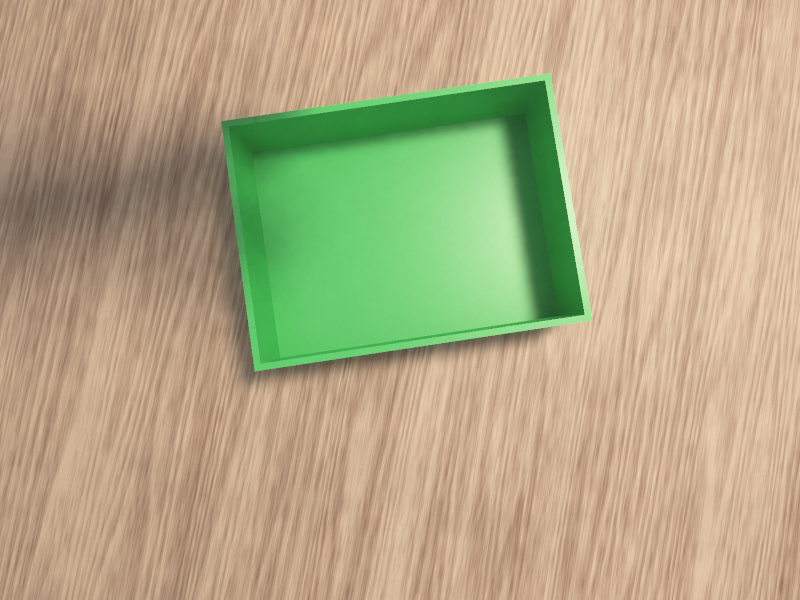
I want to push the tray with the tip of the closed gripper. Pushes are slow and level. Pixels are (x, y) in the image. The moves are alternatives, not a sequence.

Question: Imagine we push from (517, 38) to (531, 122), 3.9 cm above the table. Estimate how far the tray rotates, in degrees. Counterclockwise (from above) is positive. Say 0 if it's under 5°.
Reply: -12

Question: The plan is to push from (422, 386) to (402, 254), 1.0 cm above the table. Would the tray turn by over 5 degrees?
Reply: No

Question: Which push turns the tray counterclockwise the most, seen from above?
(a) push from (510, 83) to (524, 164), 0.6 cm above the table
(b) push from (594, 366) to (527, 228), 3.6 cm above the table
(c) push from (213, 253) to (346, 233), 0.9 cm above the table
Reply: (b)

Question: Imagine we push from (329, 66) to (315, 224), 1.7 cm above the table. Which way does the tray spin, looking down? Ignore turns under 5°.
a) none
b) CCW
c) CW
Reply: b

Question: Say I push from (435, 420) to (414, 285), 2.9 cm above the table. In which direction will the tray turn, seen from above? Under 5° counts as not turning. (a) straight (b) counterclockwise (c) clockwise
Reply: a

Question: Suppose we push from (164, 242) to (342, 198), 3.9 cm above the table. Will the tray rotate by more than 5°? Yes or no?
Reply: Yes
